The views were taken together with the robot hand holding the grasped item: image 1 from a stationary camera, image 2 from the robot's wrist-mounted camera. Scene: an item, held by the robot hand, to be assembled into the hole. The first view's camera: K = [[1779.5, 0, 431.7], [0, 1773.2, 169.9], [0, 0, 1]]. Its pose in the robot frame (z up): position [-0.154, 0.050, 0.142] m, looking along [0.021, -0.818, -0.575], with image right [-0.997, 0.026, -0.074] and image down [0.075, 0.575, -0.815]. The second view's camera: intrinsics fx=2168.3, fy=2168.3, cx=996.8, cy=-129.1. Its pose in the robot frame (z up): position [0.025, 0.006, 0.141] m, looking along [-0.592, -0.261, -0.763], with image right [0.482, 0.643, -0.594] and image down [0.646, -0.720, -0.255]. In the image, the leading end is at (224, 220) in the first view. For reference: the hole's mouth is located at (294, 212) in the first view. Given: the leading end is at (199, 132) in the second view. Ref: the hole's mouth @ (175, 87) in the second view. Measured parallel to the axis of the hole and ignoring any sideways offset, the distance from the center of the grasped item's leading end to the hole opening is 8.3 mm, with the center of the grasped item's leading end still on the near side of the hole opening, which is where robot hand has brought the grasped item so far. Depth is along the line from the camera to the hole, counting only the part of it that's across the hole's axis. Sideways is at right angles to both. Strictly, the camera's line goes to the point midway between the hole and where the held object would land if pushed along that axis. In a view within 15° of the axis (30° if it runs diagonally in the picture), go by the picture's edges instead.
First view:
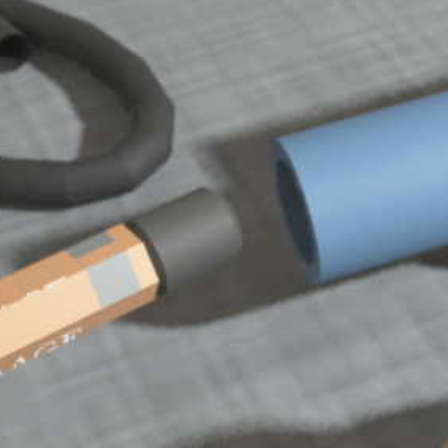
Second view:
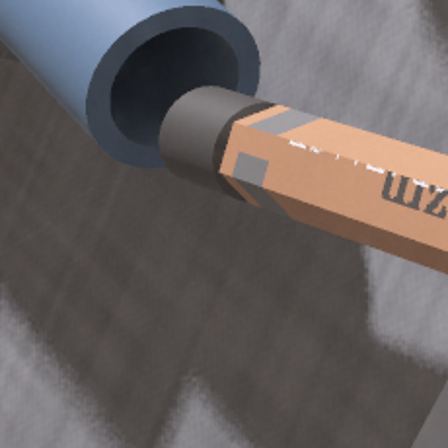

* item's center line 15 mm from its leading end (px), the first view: (114, 272)
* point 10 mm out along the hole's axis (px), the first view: (215, 235)
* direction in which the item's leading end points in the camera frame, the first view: [0.79, -0.39, 0.47]
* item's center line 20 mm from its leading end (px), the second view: (311, 169)
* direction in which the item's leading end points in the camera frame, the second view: [-0.76, -0.10, 0.64]
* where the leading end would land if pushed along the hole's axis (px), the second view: (163, 97)
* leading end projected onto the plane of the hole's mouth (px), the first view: (290, 201)
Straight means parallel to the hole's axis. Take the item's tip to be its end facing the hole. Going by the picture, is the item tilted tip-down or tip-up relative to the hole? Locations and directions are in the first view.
tip-up
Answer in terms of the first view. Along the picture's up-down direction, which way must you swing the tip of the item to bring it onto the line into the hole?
Downward
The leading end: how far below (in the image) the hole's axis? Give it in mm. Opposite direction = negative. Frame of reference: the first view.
-1.4
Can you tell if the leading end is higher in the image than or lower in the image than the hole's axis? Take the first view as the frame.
higher
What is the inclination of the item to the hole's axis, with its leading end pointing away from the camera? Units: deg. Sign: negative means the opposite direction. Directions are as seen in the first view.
13
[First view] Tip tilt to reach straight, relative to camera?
13° toward the camera.
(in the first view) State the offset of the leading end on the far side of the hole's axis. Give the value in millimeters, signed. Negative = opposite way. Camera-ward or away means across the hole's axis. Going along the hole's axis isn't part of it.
0.6
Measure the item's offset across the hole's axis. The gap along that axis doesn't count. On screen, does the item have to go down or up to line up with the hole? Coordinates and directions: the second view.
Up
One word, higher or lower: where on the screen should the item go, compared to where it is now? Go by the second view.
higher
